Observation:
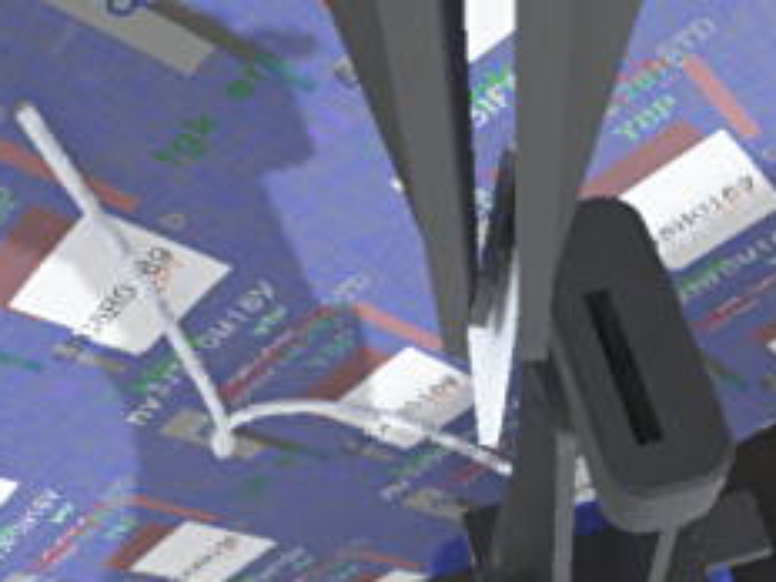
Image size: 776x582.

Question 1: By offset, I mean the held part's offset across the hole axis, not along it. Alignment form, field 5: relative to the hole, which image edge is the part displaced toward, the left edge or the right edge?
Left edge
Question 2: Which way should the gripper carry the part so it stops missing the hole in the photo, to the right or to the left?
It should carry it to the right.
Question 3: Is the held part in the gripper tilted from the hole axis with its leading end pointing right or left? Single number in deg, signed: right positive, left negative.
-0.2
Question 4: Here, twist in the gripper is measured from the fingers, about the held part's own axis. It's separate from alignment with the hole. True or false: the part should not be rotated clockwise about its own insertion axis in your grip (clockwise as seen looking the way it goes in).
True
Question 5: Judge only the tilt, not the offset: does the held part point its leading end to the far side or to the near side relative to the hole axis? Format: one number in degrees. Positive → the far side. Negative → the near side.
1.1
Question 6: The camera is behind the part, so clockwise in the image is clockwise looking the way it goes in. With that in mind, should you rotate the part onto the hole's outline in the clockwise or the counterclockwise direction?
Rotate it in the counterclockwise direction.
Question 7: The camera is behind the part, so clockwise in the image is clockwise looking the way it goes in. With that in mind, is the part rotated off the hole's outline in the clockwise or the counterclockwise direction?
It's rotated off in the clockwise direction.
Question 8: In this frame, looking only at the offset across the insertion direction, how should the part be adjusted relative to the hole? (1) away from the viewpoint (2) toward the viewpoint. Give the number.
1
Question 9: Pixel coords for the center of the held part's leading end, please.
(502, 364)
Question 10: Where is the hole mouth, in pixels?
(622, 364)
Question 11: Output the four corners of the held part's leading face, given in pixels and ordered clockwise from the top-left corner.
(507, 288), (522, 289), (496, 447), (480, 445)
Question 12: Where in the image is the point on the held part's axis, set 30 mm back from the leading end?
(496, 242)
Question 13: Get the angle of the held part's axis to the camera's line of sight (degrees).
26.6°
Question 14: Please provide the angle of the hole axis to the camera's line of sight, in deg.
28.2°
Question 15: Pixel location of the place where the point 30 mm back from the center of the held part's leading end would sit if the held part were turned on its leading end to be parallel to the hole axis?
(495, 238)
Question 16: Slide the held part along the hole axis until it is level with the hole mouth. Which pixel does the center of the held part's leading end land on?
(503, 395)
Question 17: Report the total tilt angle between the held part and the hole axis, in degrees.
1.2°
